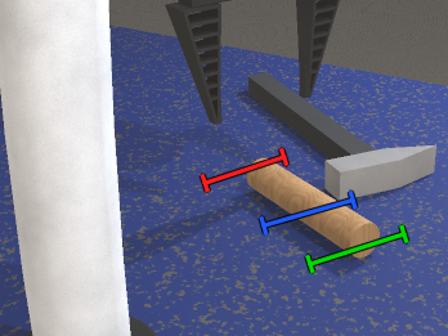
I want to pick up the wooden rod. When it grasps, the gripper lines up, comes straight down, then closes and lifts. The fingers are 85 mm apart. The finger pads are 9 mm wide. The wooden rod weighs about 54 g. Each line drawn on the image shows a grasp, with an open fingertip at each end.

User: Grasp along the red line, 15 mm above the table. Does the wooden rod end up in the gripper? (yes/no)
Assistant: no
